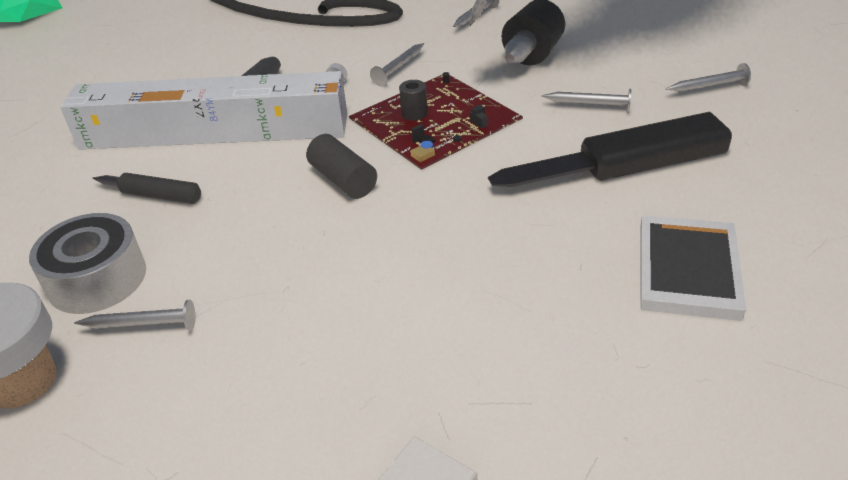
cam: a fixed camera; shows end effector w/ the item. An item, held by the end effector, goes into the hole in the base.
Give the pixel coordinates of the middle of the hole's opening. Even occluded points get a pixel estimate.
(412, 85)

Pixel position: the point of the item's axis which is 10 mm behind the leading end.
(478, 8)

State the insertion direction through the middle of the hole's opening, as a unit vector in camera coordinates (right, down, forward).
[0.06, 0.75, 0.66]

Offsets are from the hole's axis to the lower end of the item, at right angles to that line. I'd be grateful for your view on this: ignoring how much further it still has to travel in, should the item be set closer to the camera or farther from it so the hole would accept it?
closer

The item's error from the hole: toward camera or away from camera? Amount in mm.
Away from camera, 17.7 mm.

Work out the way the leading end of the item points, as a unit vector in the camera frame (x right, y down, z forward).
[-0.38, 0.71, 0.59]

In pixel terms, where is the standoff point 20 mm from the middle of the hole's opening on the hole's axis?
(409, 49)

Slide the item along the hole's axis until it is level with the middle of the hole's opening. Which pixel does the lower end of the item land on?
(470, 65)

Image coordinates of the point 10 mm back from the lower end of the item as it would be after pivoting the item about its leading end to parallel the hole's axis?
(469, 7)

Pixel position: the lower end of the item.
(469, 26)

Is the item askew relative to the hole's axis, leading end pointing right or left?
Left

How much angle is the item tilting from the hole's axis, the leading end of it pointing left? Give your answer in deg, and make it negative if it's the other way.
26

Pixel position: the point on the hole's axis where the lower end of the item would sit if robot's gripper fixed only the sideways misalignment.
(409, 46)
